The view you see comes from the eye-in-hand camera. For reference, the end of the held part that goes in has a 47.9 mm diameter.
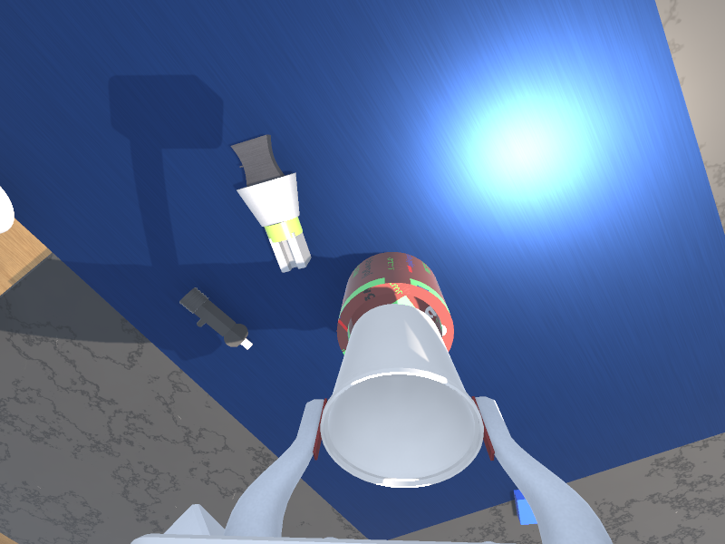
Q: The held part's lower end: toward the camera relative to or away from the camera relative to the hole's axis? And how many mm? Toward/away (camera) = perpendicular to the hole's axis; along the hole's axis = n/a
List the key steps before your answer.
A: Leading end at (394, 342), hole at (394, 335)
Gap along the axis ≈ 17.9 mm
Pushed straight in, it lands at (393, 324)
Its miss has a component of 10.8 px toward the camera
Scale that way ≈ 1.42 px/mm
Offset = 10.8 / 1.42 = 7.6 mm
So: toward, 7.6 mm

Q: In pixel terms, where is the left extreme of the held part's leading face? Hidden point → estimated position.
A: (350, 344)

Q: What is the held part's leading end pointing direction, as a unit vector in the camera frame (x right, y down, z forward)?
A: [0.07, -0.39, 0.92]

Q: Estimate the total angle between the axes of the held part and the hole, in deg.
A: 0°
